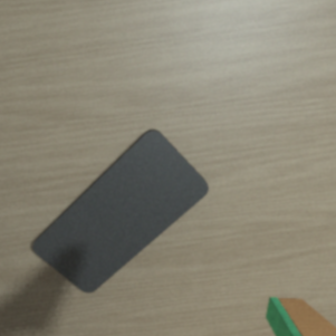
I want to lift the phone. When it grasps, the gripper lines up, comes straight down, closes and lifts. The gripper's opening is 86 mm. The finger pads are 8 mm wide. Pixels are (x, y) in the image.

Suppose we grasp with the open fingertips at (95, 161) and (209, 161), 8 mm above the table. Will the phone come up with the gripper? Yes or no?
No
